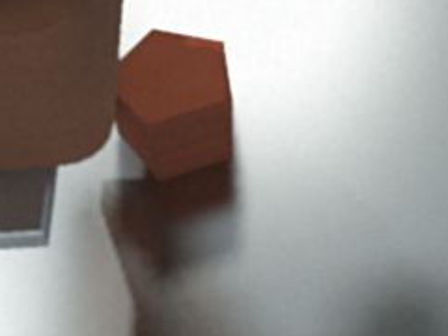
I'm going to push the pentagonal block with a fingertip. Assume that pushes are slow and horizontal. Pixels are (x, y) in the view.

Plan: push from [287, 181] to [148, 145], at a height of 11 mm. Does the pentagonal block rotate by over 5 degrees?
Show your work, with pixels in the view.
In the view, it goes mostly left.
The center of mass is at [176, 102].
The push's line passes below the center of mass.
Pushing left, below the center of mass, turns it clockwise.
Answer: Yes.
